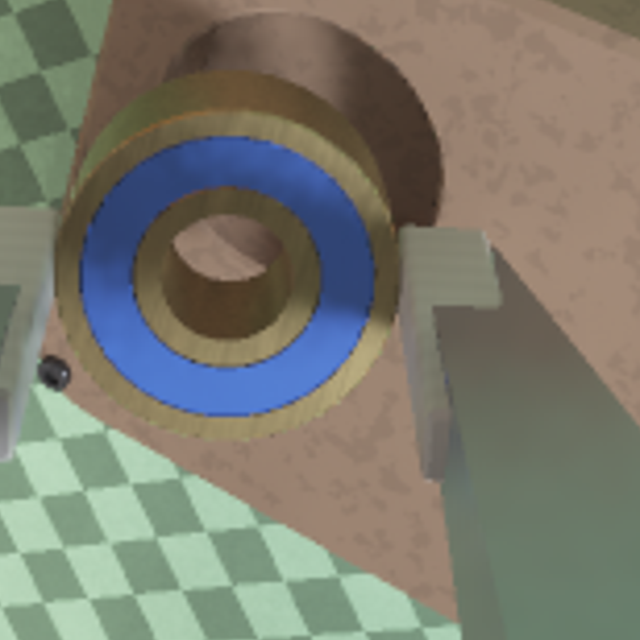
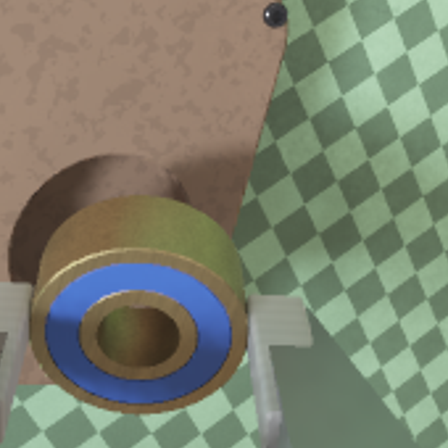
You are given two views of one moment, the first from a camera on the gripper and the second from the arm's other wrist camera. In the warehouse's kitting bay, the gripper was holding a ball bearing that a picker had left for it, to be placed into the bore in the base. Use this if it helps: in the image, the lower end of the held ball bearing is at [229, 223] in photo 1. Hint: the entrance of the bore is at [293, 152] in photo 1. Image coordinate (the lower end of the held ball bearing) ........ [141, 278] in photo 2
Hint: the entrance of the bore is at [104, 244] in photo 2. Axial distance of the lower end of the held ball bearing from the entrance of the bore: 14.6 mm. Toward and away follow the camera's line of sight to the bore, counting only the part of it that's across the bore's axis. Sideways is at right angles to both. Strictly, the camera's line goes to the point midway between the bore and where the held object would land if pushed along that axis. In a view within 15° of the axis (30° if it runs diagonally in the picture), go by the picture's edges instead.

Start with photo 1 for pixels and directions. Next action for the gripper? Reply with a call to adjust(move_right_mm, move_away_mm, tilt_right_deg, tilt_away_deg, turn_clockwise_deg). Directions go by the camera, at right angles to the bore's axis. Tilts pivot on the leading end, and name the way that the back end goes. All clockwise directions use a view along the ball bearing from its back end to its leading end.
adjust(0.8, -1.7, -14, 21, 0)
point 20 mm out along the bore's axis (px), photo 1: [222, 245]
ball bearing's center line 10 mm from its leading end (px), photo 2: [139, 322]
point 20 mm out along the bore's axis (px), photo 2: [143, 303]
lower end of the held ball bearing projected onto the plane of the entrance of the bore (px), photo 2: [112, 237]
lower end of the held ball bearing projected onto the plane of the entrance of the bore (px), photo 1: [281, 157]
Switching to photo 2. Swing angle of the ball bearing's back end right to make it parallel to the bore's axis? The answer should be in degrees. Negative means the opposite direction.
24
